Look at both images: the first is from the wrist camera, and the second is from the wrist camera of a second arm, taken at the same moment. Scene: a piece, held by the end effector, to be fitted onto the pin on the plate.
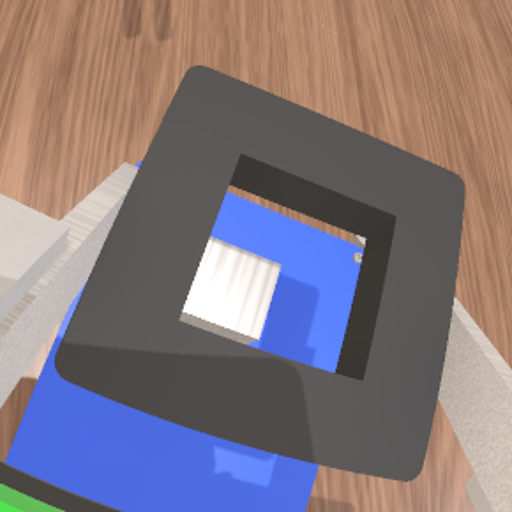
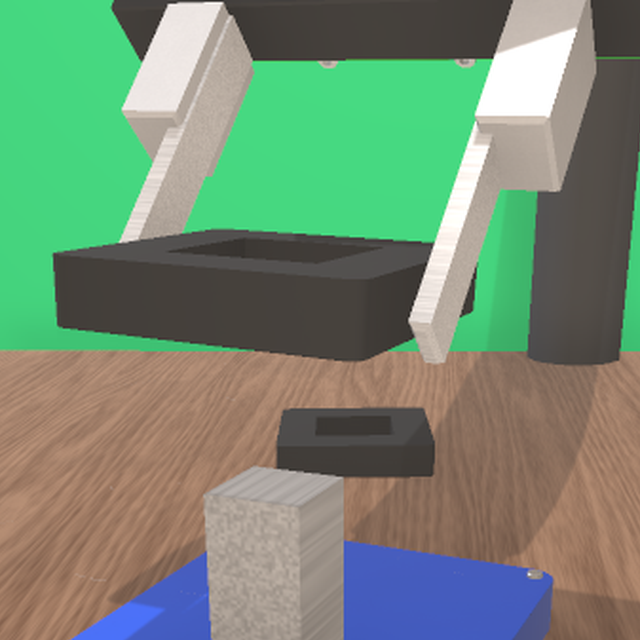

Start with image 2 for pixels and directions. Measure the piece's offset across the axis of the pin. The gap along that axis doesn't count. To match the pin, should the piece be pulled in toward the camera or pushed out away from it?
Pulled in
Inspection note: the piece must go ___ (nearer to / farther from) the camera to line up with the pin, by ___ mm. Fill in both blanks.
Nearer to, 7 mm
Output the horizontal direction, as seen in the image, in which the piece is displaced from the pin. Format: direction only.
right
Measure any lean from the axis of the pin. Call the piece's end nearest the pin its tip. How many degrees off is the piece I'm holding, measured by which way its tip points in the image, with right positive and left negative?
-2.4°
